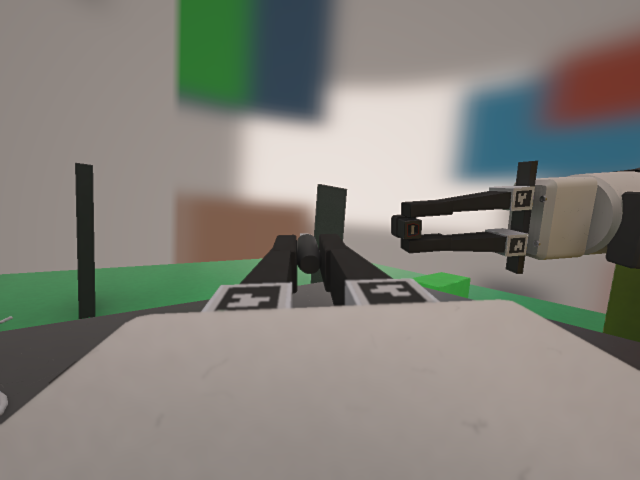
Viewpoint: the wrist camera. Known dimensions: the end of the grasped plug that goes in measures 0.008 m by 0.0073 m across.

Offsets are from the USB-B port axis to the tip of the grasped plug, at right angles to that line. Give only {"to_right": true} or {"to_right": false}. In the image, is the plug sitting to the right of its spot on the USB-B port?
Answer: {"to_right": false}

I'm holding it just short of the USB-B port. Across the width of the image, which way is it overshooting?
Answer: To the left.

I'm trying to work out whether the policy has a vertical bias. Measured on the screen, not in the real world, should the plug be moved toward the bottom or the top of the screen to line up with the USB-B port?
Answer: Top

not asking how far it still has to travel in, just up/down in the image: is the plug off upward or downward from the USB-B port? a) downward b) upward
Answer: a
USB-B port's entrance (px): [413, 229]
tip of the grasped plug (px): [306, 239]
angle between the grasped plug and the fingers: 0°
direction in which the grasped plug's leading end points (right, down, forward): [-0.07, -0.23, 0.97]
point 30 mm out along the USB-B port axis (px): [433, 238]
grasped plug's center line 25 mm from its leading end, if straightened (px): [307, 248]
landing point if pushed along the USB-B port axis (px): [305, 233]
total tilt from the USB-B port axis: 0°
